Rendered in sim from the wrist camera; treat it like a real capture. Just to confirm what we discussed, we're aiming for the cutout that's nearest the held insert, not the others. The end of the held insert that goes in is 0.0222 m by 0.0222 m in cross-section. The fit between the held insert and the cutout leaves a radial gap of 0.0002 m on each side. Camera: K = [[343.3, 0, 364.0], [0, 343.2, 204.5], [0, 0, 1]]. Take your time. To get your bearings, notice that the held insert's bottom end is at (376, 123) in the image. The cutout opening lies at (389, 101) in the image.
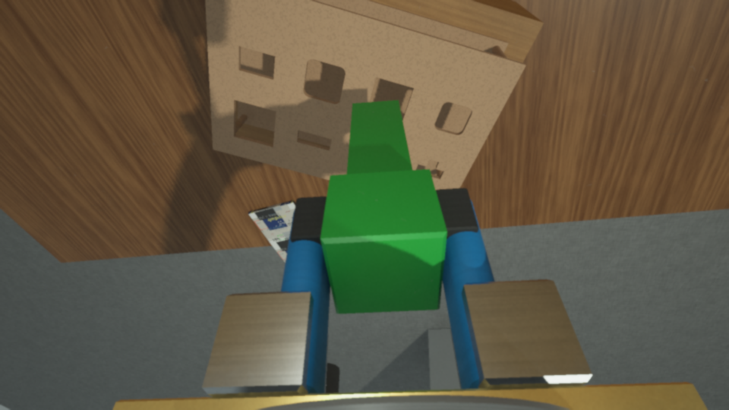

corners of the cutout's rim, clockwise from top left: (375, 77), (414, 88), (401, 123), (366, 113)
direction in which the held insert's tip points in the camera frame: [0.00, -0.61, 0.79]
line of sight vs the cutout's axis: 23 degrees
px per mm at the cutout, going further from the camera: 1.6
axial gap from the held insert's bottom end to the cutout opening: 36.7 mm
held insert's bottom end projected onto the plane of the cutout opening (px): (381, 95)
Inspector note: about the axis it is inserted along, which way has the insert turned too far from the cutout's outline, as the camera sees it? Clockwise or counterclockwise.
counterclockwise
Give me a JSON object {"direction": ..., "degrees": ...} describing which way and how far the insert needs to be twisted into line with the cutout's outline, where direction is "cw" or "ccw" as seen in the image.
{"direction": "cw", "degrees": 18}
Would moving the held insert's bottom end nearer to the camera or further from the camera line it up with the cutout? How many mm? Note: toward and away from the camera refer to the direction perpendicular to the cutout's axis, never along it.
2.9 mm further
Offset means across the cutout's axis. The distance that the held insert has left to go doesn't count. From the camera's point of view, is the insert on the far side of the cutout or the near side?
The near side
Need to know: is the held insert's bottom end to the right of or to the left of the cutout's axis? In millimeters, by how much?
5.0 mm left
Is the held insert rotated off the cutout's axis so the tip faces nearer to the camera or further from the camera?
further
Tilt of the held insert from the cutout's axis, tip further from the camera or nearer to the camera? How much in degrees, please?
2 degrees further
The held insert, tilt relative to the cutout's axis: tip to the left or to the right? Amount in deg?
6 degrees left
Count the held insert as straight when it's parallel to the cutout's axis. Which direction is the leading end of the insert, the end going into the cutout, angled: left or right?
left
